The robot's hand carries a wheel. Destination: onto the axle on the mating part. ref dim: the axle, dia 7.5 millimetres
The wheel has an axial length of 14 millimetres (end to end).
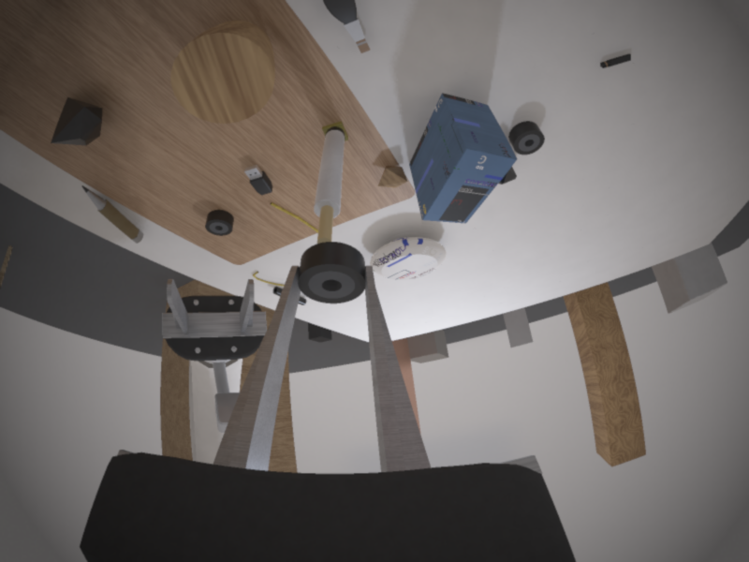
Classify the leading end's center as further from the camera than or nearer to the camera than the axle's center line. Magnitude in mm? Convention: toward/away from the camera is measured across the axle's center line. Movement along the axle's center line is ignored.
1 mm nearer
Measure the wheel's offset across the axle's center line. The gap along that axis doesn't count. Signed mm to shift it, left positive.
5 mm
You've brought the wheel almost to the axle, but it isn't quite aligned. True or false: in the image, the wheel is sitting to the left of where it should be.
False
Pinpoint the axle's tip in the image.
(324, 242)
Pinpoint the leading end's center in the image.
(332, 262)
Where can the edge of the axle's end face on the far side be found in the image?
(324, 247)
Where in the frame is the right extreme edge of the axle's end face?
(331, 243)
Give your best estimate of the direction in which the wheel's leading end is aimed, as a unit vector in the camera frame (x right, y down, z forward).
[-0.07, -0.79, 0.60]
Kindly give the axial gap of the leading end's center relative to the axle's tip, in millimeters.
14
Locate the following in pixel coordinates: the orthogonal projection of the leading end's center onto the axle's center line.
(322, 263)
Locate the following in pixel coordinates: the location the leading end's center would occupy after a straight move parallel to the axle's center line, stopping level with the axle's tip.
(333, 242)
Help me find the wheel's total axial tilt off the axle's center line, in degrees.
0
